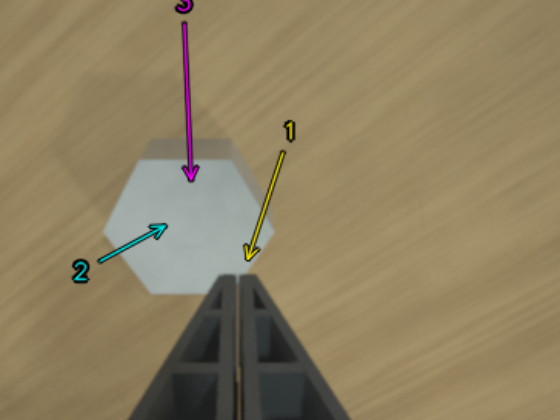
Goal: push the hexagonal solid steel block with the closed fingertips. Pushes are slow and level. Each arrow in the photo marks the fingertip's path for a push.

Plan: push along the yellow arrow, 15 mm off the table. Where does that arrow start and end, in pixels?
From [283, 152] to [247, 259]

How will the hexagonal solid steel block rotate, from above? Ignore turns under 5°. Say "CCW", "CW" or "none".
CW
